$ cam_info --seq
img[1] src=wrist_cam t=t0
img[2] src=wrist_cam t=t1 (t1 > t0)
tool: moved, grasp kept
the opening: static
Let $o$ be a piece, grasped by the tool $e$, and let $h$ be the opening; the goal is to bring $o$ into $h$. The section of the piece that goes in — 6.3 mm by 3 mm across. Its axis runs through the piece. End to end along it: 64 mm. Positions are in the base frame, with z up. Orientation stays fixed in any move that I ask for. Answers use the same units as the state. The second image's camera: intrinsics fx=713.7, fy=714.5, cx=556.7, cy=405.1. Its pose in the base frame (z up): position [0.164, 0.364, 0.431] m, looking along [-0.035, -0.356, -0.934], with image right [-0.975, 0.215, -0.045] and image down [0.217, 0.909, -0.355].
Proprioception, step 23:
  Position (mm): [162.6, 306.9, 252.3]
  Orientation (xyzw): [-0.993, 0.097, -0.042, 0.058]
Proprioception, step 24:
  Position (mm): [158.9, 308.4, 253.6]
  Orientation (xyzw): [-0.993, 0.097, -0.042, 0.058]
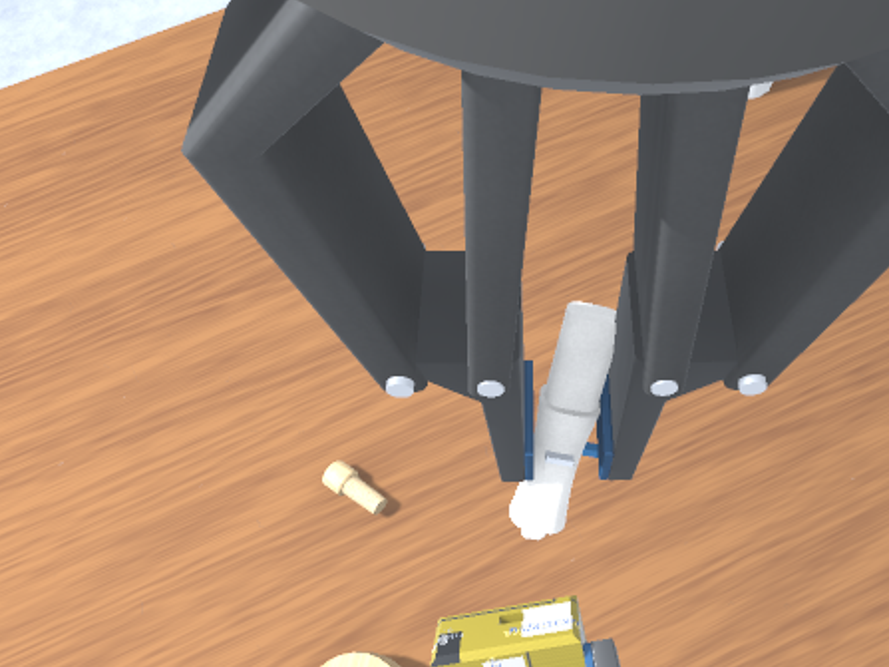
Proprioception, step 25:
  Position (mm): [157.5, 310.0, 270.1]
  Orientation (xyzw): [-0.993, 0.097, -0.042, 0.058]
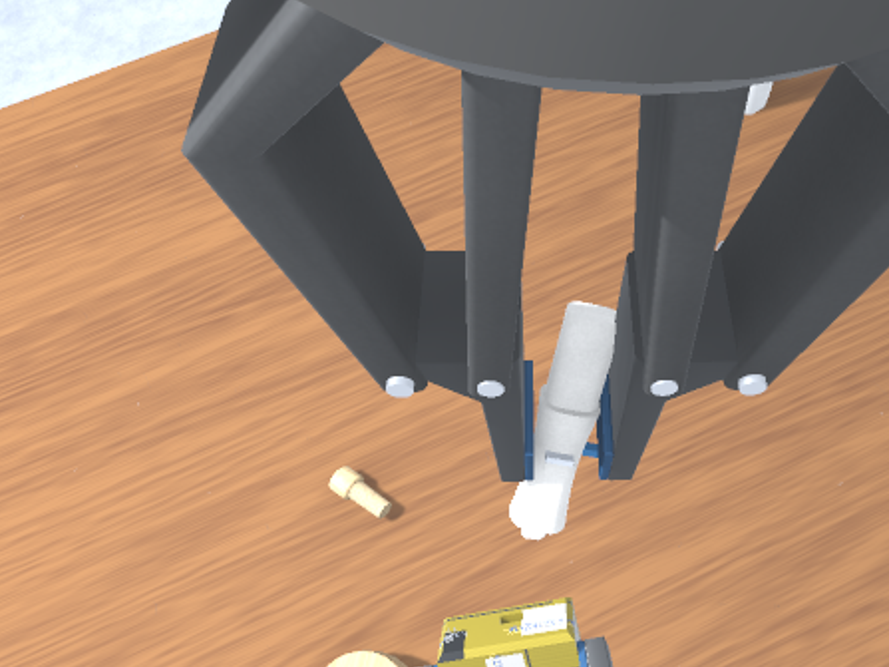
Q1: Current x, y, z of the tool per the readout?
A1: [157.5, 310.0, 270.1]

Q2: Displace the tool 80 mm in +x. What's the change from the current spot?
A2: [80.0, 0.0, 0.0]

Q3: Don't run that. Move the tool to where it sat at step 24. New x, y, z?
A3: [158.9, 308.4, 253.6]
